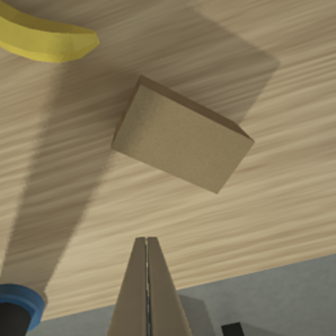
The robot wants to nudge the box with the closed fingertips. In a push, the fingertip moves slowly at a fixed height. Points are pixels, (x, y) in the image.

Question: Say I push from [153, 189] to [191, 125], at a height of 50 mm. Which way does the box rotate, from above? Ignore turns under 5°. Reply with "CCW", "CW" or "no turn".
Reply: no turn
